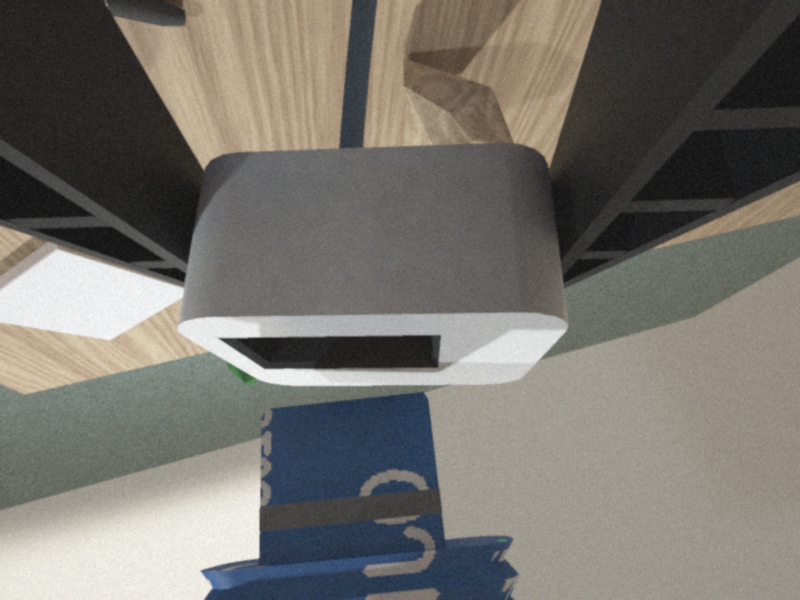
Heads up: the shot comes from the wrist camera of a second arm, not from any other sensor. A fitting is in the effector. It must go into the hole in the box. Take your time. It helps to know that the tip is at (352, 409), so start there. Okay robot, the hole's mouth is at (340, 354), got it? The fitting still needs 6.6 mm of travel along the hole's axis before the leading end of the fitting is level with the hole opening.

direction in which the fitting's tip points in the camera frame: [-0.09, -0.92, 0.39]
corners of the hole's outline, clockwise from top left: (226, 339), (433, 336), (432, 366), (268, 368)
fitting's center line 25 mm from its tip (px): (361, 569)
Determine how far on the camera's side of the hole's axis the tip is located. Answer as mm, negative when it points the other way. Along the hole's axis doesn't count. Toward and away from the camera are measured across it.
-12.8
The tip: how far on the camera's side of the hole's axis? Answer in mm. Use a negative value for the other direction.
-12.8
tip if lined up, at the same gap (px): (338, 397)
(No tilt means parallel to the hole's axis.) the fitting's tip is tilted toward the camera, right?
no
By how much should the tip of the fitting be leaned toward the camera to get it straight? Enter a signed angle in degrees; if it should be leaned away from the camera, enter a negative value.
4°
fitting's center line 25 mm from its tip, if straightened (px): (346, 569)
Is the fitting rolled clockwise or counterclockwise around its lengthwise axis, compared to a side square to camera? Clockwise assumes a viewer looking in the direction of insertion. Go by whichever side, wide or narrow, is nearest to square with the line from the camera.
counterclockwise
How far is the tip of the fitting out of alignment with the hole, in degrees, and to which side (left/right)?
5 degrees, left
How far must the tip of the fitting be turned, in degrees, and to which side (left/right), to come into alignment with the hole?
5 degrees, right
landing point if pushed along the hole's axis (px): (353, 372)
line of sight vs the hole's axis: 76°
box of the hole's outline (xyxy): [226, 336, 433, 368]
